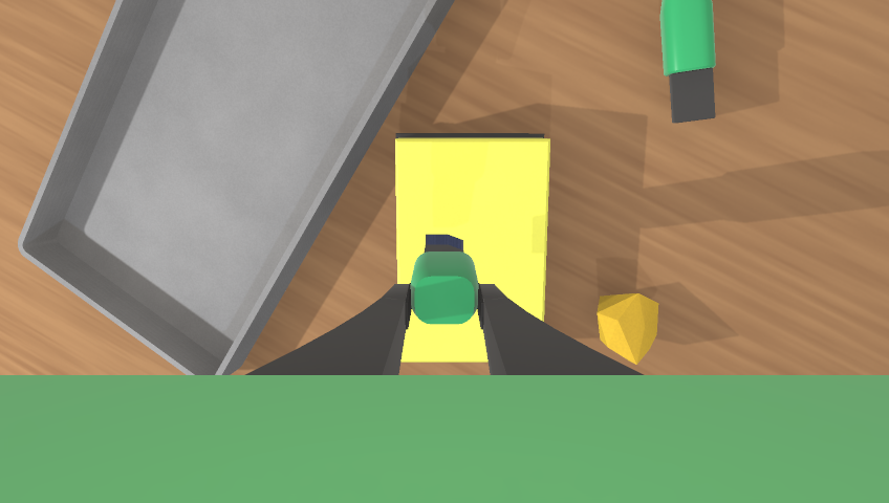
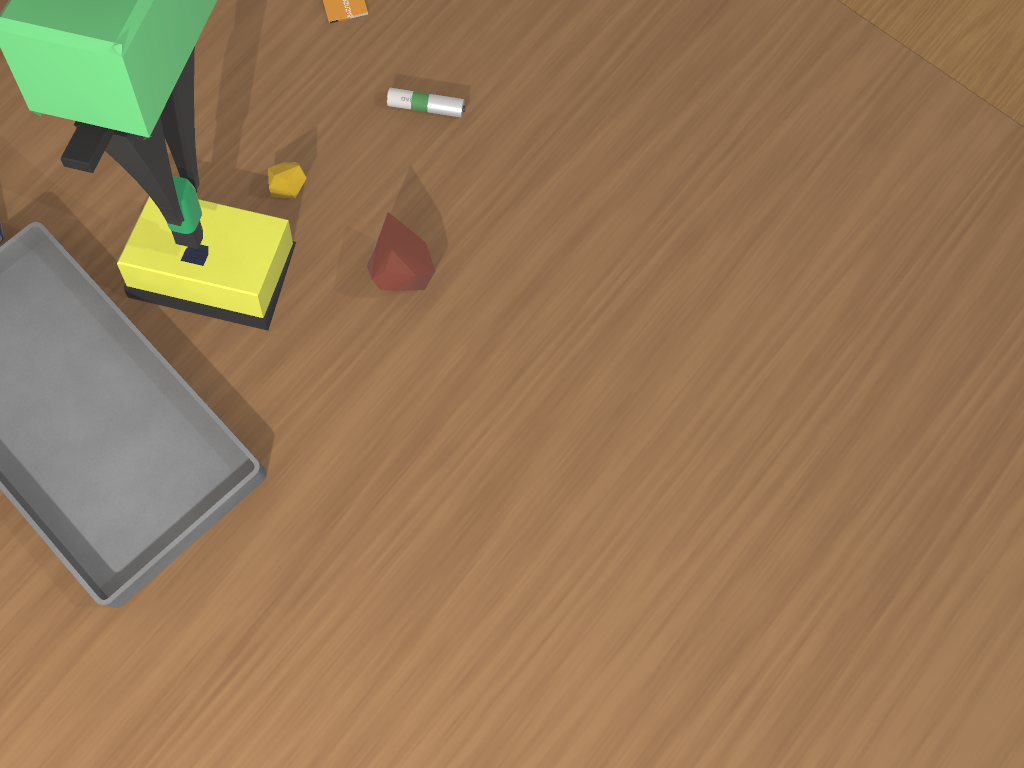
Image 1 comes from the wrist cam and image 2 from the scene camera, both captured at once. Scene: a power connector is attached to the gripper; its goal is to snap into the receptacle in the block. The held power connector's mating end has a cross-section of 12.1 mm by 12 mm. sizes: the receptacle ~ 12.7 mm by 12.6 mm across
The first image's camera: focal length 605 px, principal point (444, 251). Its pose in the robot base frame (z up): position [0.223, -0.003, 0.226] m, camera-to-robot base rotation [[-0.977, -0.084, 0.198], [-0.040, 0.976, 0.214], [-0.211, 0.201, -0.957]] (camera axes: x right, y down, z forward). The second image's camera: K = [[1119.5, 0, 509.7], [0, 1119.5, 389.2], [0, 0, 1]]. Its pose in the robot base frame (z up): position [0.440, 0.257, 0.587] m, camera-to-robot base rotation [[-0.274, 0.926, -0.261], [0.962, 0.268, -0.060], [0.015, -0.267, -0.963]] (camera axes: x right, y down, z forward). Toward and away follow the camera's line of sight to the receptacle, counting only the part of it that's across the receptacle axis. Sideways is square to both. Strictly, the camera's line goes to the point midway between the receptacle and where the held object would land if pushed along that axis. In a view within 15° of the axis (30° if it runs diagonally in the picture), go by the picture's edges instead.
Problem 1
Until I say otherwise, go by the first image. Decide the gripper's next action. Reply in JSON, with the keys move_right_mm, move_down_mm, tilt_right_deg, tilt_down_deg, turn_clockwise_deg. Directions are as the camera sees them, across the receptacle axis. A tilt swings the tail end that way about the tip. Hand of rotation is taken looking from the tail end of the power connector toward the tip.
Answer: {"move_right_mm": 0.0, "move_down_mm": -0.2, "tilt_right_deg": 0, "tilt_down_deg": 0, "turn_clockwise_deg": 0}
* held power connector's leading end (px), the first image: (444, 263)
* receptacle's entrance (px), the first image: (444, 252)
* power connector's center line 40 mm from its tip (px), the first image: (444, 299)
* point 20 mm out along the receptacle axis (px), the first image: (444, 266)
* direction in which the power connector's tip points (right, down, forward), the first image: [0.00, -0.21, 0.98]
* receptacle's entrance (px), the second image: (196, 253)
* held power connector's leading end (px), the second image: (191, 237)
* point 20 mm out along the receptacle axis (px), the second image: (188, 231)
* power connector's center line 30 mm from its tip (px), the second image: (179, 202)
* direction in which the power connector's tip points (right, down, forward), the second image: [-0.06, 0.46, 0.89]
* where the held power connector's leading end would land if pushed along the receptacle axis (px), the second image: (196, 253)
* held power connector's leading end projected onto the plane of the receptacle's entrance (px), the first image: (444, 253)
